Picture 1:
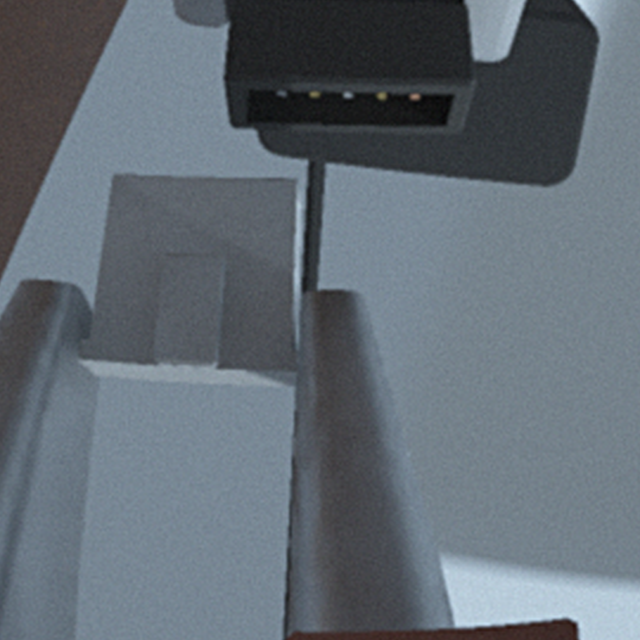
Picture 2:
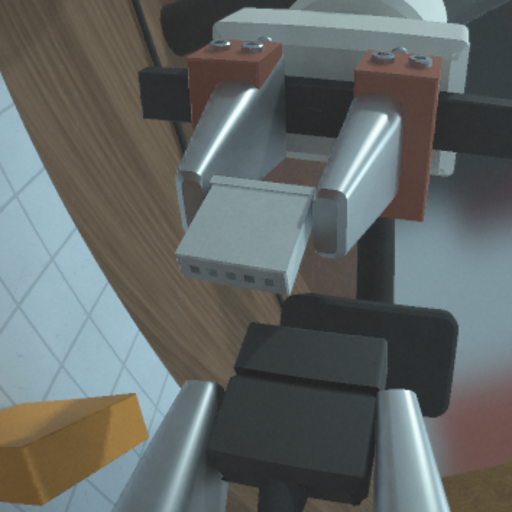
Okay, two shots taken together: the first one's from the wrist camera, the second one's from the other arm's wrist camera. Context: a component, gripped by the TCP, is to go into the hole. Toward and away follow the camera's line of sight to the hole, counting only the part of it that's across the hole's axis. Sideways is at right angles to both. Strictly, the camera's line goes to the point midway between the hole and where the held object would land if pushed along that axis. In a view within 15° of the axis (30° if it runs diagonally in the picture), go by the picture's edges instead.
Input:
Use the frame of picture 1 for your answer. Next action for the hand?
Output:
Roll the component 3° clockwise, as seen from its tail end. Shift the component 13 mm to the right and 12 mm toward the viewer. Then push it straight in.
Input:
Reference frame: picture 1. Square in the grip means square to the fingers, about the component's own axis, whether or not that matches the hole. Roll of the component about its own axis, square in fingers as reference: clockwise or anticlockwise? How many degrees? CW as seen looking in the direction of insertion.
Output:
0°
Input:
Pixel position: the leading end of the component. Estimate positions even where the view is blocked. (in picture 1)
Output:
(207, 187)
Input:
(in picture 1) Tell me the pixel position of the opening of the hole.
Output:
(348, 109)
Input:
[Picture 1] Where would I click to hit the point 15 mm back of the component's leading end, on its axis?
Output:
(195, 333)
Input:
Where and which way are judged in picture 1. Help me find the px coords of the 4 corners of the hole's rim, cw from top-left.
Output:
(242, 89), (455, 93), (446, 127), (246, 122)
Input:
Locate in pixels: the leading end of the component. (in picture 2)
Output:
(230, 276)
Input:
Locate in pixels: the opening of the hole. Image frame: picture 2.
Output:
(319, 346)
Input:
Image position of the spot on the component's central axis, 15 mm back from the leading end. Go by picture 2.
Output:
(259, 210)
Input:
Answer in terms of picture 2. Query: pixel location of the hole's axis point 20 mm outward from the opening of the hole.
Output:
(343, 255)
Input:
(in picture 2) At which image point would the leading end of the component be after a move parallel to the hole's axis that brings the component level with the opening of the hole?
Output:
(224, 289)
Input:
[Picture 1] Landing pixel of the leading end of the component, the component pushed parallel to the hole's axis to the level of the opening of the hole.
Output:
(210, 163)
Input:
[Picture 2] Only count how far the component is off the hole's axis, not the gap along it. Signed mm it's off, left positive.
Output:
16 mm
